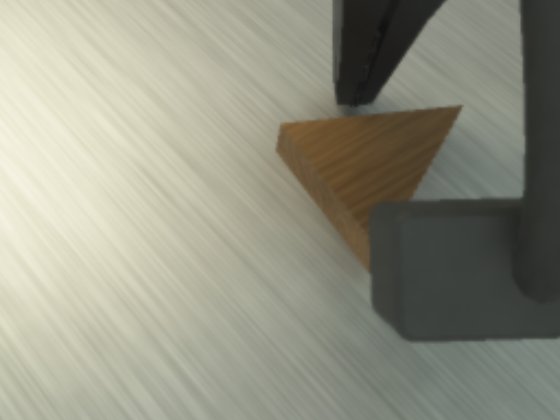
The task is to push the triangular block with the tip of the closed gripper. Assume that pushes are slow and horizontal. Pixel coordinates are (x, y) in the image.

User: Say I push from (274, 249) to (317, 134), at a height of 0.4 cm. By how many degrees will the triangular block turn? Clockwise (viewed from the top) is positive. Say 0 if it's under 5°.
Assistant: 39
